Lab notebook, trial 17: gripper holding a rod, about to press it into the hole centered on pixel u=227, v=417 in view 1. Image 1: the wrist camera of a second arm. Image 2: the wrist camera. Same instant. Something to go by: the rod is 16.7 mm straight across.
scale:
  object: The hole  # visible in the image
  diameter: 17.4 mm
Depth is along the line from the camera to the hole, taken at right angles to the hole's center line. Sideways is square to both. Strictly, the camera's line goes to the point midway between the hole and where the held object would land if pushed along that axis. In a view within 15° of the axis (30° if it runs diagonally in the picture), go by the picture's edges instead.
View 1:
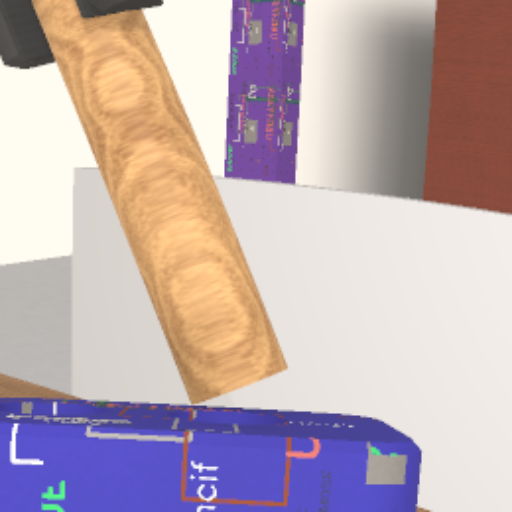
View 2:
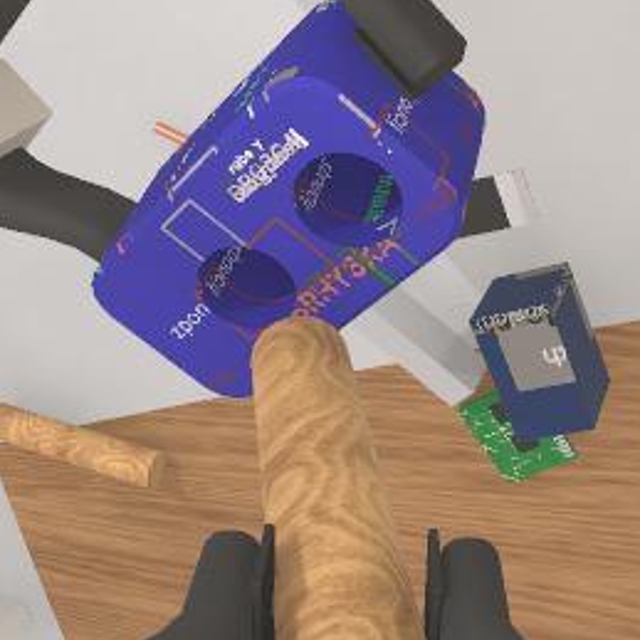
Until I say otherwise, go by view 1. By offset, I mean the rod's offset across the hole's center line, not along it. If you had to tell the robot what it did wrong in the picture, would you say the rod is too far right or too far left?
I'd say it's too far right.
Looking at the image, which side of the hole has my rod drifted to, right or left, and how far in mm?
Right, 1.7 mm
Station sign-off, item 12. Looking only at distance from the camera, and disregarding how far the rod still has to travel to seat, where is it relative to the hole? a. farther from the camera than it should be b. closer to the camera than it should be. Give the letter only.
a
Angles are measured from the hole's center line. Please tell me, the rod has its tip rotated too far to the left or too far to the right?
Too far to the right.
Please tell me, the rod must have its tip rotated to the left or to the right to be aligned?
To the left.
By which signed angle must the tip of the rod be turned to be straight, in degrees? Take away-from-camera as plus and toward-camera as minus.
+2°
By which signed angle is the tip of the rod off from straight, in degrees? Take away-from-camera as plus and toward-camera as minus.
-2°
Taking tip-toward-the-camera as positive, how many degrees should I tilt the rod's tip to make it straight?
-2 degrees
